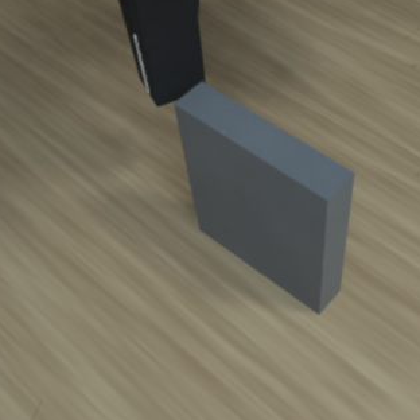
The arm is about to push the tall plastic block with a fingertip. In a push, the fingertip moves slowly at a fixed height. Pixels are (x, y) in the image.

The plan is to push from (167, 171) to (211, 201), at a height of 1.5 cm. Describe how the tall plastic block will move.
It slides along with almost no turn.
